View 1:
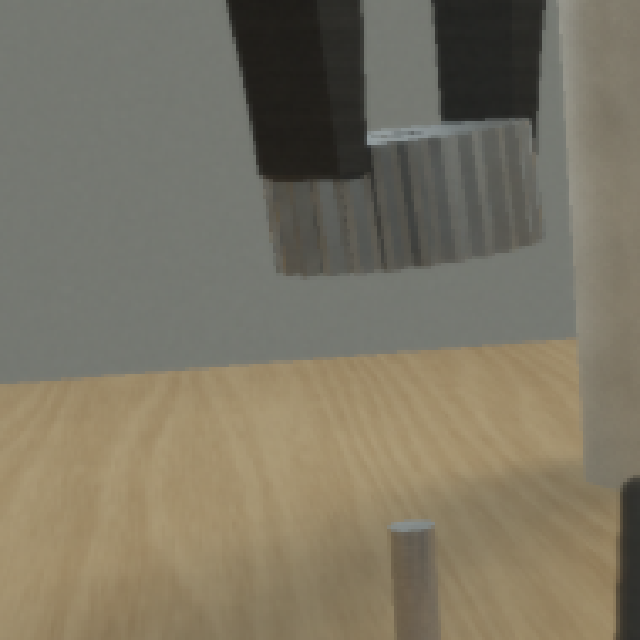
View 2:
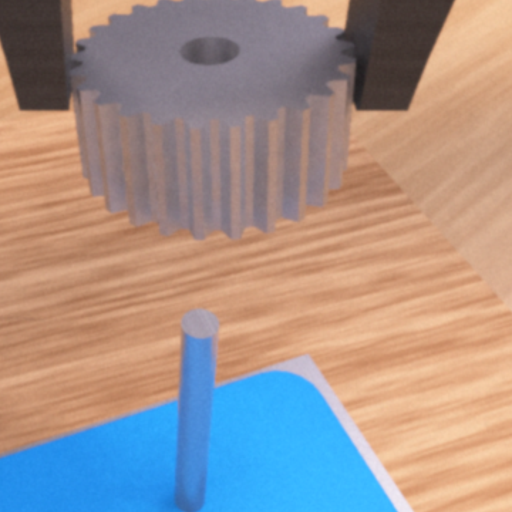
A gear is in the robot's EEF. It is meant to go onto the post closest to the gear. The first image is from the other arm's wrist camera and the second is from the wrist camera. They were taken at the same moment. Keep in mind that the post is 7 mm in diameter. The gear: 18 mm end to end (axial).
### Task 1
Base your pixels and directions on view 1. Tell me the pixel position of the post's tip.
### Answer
[411, 525]
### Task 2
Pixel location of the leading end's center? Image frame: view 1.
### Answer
[412, 252]
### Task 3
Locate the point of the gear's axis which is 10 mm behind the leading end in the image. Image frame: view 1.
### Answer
[402, 185]
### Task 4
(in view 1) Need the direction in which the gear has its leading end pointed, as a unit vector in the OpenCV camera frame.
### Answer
[0.11, 0.98, 0.17]
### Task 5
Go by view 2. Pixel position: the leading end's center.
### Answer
[212, 153]
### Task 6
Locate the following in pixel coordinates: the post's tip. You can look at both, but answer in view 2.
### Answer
[200, 323]
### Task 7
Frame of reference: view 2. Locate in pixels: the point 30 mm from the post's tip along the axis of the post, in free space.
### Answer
[207, 198]
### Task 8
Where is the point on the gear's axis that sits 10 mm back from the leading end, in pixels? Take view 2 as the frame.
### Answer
[210, 96]
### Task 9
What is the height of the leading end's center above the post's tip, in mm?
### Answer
41.7
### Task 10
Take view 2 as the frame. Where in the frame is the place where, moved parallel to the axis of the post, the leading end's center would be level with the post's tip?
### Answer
[200, 336]
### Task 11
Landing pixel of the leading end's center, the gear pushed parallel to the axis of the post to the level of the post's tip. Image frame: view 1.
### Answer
[428, 527]
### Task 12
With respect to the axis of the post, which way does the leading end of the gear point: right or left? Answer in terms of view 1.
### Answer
right
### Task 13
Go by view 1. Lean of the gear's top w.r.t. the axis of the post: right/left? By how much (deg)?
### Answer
4.3 degrees left
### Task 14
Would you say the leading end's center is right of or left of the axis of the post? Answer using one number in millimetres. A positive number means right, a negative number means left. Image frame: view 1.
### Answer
+2.5
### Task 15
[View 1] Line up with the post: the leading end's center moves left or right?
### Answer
left
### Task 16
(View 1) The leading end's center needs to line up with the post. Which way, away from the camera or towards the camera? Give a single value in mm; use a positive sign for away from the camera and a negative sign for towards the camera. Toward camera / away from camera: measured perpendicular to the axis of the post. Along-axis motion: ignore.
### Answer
+1.8
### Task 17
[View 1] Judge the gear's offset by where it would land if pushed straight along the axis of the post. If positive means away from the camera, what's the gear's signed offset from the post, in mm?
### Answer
-1.8 mm
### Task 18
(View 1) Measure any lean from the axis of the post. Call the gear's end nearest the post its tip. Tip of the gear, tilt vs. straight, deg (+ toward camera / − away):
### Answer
-1.8°
